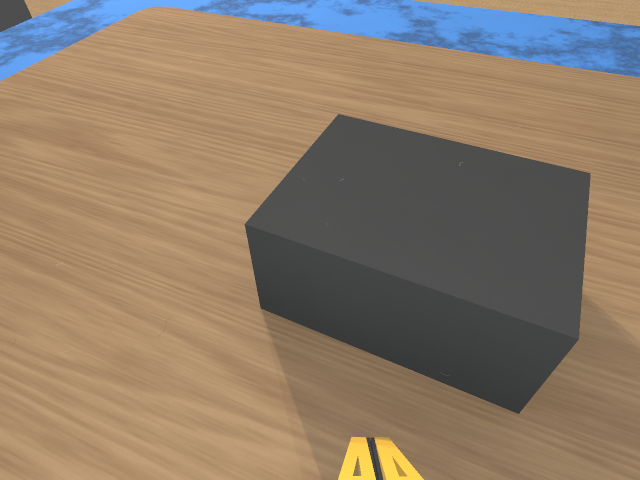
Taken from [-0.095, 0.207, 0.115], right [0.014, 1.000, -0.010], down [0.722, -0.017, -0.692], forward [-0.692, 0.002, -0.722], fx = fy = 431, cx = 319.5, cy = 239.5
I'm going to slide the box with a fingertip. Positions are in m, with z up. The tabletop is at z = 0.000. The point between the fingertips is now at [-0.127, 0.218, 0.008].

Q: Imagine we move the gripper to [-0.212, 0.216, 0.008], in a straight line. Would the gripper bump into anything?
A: Yes

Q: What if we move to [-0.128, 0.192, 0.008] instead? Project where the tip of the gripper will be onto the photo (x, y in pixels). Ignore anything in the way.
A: [258, 452]

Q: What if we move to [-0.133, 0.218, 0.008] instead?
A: [367, 432]

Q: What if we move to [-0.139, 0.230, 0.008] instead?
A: [414, 404]

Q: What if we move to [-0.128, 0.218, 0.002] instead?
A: [367, 464]
